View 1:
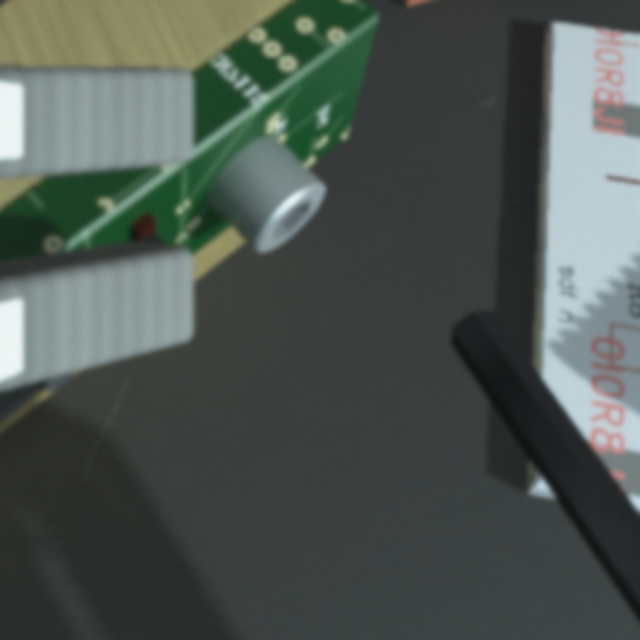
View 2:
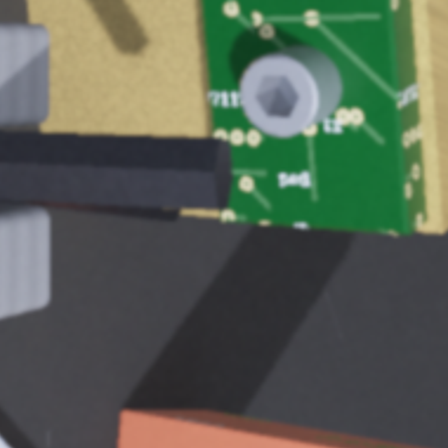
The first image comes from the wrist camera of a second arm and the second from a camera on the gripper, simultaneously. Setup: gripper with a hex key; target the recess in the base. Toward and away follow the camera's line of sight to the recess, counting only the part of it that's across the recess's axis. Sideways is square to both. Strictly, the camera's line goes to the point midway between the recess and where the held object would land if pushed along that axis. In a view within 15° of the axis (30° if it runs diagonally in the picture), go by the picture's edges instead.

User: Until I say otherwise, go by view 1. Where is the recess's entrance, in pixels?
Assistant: (291, 220)
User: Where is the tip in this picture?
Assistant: (470, 325)
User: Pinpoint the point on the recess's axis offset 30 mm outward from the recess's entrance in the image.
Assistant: (485, 415)
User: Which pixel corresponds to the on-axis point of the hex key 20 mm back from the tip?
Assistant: (572, 470)
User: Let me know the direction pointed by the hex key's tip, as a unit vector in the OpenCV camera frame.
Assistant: [-0.34, -0.63, 0.70]
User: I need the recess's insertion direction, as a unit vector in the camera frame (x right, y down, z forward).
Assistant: [-0.62, -0.65, 0.44]
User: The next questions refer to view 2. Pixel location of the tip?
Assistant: (164, 199)
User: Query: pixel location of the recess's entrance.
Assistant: (276, 96)
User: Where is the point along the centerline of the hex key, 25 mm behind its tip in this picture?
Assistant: (103, 188)
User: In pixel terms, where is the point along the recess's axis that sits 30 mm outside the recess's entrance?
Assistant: (168, 144)
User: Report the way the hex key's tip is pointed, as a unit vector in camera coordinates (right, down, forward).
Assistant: [0.41, 0.16, 0.90]
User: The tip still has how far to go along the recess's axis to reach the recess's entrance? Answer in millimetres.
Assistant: 21.2 mm
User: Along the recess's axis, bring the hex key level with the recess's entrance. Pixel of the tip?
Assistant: (239, 161)
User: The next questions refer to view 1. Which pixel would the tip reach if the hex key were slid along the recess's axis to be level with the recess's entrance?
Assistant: (342, 199)
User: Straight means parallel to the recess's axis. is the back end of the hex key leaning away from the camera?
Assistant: no
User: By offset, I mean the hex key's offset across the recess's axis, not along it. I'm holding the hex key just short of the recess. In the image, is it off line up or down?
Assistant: up
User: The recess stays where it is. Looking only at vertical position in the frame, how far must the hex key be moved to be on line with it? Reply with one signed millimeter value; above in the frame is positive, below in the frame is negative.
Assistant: -6.0 mm
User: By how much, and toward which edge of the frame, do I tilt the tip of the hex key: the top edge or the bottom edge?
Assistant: 10.3° toward the bottom edge
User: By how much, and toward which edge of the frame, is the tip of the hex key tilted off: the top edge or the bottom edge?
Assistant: 10.3° toward the top edge
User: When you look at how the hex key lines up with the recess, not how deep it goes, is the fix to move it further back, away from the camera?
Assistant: No
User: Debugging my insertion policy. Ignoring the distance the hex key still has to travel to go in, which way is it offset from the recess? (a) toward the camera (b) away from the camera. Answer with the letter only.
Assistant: b
